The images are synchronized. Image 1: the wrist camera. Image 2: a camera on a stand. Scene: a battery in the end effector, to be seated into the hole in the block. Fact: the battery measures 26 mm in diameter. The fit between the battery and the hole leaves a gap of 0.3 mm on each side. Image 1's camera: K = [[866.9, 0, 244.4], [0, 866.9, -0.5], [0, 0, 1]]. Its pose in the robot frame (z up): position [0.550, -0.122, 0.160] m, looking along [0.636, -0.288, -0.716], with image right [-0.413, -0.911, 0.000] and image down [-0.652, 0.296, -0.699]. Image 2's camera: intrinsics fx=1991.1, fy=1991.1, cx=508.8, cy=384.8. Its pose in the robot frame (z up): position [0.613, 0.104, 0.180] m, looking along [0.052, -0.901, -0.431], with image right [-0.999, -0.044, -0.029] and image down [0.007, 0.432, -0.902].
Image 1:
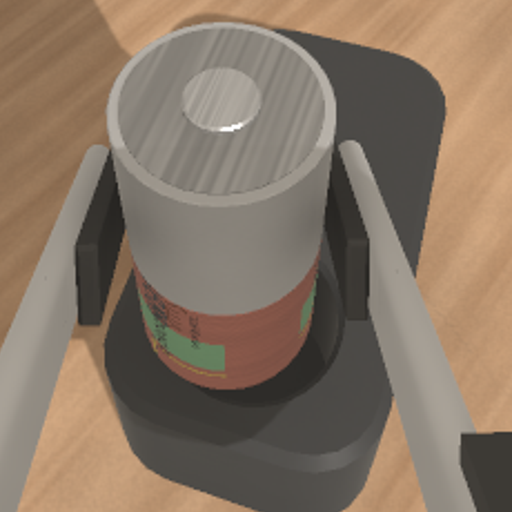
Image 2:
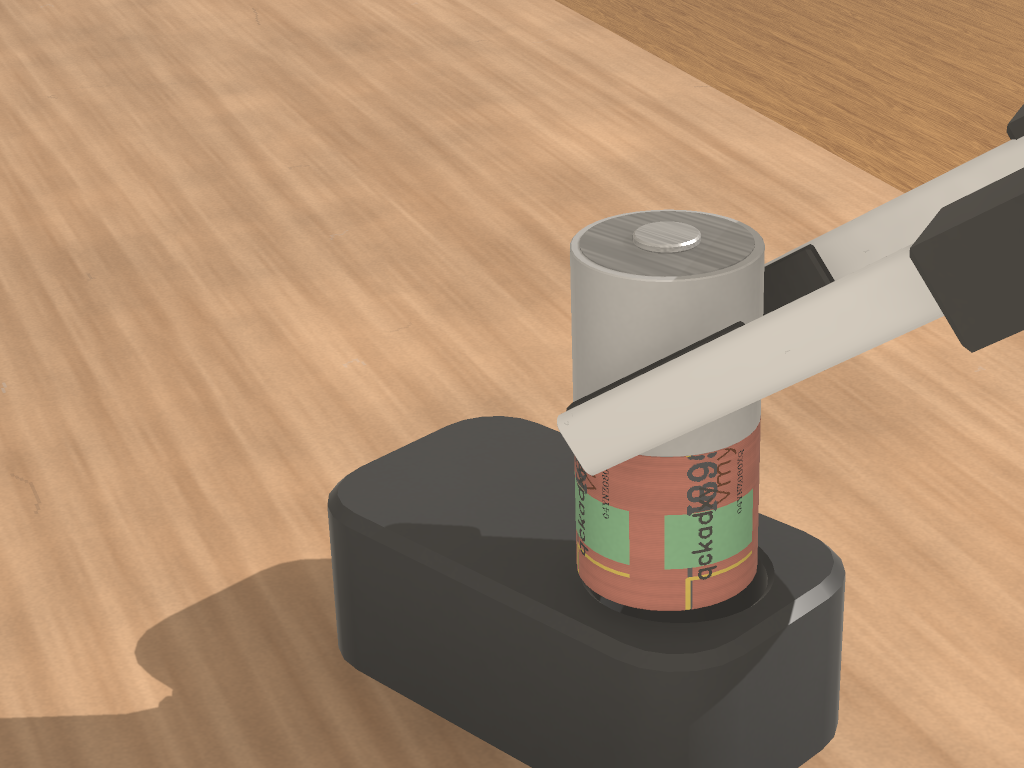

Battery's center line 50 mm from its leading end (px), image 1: (221, 103)
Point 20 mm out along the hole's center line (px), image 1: (254, 249)
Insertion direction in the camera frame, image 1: [0.00, 0.70, 0.72]
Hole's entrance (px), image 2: (676, 570)
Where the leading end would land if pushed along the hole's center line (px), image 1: (228, 312)
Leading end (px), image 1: (227, 304)
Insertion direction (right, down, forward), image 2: [0.03, 0.90, 0.43]
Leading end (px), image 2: (666, 565)
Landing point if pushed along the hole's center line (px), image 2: (666, 583)
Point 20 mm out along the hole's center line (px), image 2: (677, 449)
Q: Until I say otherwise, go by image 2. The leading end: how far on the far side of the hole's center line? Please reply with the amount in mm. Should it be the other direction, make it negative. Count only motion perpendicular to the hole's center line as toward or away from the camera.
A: -4
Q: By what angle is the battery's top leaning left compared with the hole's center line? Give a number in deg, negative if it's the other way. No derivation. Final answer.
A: 0
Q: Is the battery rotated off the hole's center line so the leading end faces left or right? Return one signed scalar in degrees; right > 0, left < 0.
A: 0
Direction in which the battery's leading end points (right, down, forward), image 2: [0.03, 0.90, 0.43]
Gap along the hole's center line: 3 mm
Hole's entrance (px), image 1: (253, 312)
